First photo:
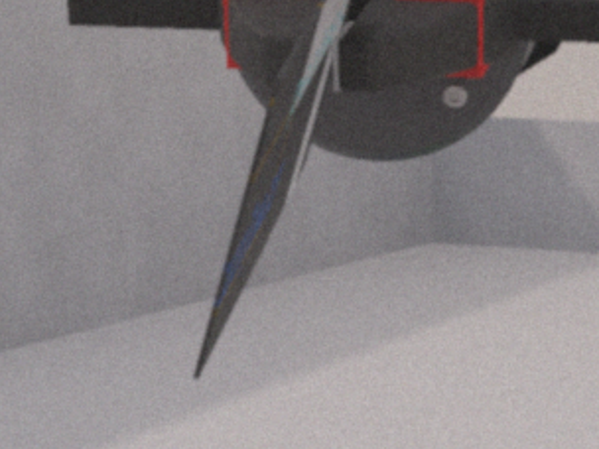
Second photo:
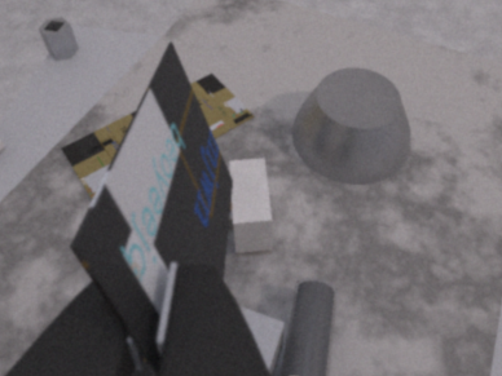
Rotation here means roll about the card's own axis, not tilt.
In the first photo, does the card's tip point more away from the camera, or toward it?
Toward

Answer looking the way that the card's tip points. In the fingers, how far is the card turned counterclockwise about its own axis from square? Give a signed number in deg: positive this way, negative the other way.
+18
